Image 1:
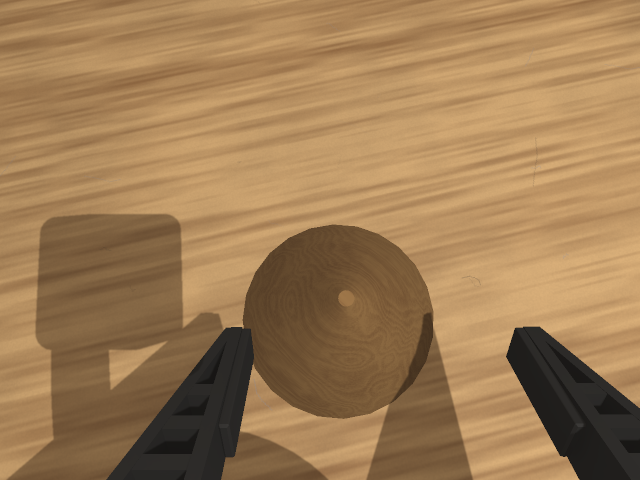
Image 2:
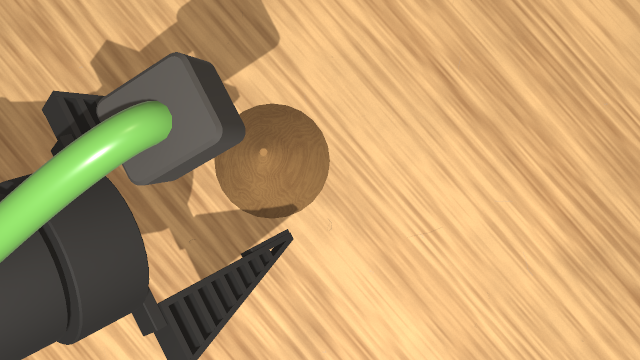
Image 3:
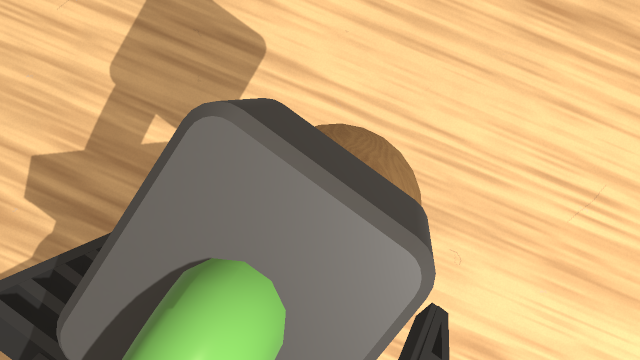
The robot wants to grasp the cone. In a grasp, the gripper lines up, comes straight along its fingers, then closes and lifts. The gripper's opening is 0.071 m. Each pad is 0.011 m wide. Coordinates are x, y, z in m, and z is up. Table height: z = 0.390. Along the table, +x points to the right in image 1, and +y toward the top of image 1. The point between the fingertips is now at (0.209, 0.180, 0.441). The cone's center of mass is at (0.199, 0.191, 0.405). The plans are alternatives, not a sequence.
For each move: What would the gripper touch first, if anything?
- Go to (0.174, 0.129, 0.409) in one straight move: Nothing
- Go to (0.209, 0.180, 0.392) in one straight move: The cone
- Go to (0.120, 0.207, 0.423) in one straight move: The cone
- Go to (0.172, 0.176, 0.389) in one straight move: The cone
